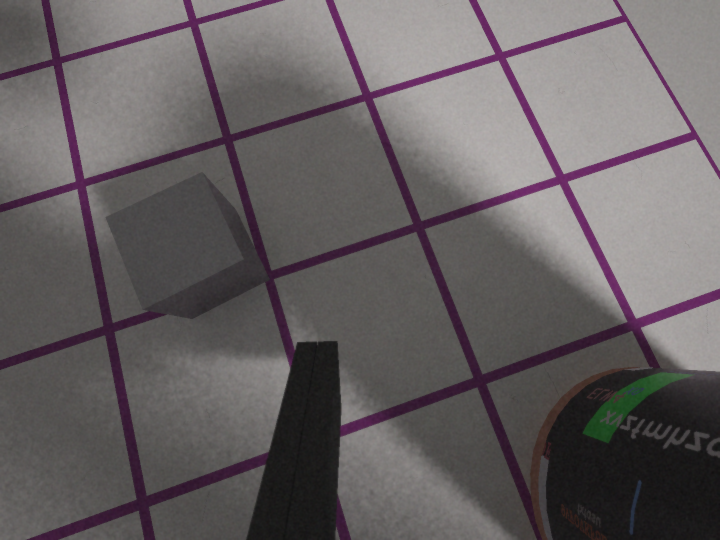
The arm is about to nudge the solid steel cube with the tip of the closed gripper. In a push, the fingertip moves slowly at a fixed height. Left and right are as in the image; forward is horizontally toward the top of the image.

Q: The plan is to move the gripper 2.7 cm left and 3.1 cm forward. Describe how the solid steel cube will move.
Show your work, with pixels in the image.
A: The push goes from (320, 376) to (216, 249).
In the image, it goes mostly up.
The center of mass is at (196, 251). Projected to the push's height, it's at (183, 243).
The push's line passes right of the center of mass.
Pushing up, right of the center of mass, turns it counterclockwise.
Answer: It slides, and turns counterclockwise by about 30° (seen from above).

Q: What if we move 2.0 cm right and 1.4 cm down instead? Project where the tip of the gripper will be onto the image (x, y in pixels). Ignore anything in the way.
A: (401, 372)

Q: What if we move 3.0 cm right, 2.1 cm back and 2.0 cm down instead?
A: (436, 452)

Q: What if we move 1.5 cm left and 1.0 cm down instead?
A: (267, 373)

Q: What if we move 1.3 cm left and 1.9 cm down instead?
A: (283, 371)

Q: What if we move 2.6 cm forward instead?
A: (322, 266)
